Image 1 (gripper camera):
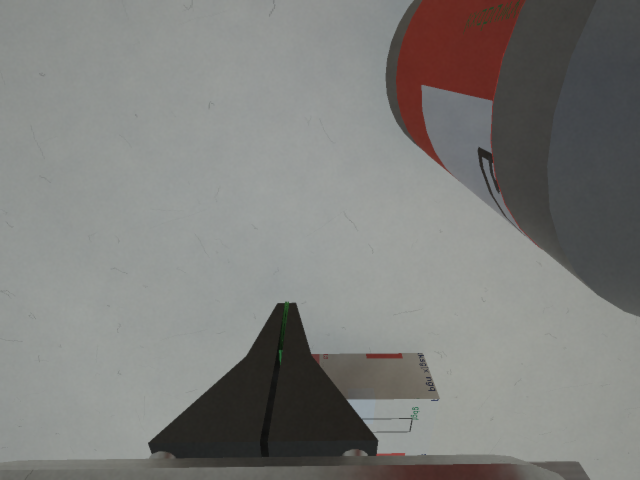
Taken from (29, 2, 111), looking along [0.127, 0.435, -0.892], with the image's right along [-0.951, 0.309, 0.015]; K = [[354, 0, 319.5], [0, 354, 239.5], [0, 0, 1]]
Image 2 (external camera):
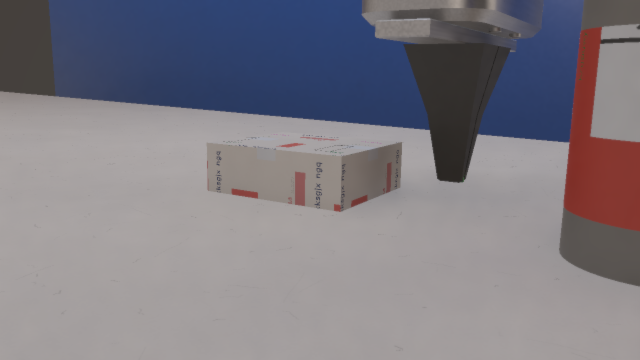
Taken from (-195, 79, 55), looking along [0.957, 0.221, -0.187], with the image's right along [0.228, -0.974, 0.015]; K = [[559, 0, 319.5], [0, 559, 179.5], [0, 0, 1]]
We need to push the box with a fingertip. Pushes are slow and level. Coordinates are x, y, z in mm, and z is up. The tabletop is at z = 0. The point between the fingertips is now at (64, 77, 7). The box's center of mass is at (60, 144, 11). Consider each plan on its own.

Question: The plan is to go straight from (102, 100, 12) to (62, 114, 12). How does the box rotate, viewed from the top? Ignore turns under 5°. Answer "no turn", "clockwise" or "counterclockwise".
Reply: clockwise

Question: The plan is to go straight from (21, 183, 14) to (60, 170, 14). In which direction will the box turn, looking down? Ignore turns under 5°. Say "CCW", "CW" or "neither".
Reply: CW

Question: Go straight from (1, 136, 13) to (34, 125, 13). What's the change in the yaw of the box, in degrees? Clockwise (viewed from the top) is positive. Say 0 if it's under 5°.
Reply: -13

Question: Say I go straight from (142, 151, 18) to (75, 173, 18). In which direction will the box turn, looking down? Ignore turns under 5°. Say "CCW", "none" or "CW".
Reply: CCW

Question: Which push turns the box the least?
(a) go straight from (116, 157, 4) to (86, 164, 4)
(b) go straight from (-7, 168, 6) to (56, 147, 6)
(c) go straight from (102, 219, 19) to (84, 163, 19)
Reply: (b)

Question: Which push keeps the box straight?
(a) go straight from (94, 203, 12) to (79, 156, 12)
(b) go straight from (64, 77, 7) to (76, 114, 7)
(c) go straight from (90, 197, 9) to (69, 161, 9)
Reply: (c)

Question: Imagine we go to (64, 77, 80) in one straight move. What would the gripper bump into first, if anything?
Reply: Nothing
